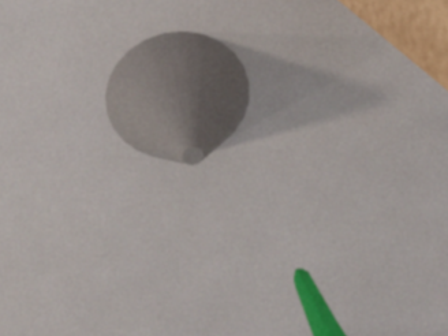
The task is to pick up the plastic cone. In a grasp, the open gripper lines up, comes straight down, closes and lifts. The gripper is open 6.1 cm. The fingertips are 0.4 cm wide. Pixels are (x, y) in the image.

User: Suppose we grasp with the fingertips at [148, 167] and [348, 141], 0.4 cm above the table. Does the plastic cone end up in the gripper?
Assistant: No.
